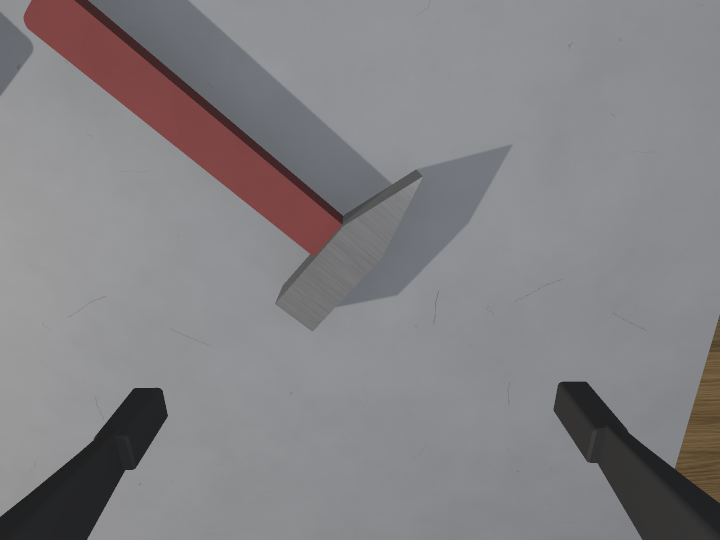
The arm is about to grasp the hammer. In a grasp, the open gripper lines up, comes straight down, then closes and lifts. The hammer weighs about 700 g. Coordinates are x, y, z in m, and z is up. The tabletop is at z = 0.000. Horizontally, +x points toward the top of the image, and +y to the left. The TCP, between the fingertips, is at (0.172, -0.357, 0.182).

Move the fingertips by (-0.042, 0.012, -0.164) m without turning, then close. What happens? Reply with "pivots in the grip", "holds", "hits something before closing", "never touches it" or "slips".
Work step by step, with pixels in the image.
Open fingertips: (266, 290) and (413, 288)
Their height above the table: 0.018 m
Way in: clear.
The fingers overlap it by 0.012 m from their tips.
Width at the pads: 0.038 m
Once gripped, the pads press on it about 25° from head-on.
Weight: about 700 g
Center of mass: (330, 245), 0.030 m horizontally from the middle of where it's gripped
That's more twist than the pads can resist.
Answer: pivots in the grip

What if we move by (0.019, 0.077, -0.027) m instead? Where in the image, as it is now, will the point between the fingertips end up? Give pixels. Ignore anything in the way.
(89, 284)

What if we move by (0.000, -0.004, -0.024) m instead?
(373, 347)

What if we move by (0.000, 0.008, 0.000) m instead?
(328, 400)

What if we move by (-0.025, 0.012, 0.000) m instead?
(314, 479)

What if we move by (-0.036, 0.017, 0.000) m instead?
(296, 508)

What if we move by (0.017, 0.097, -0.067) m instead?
(100, 248)

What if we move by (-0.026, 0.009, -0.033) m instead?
(331, 401)

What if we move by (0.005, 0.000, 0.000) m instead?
(360, 380)
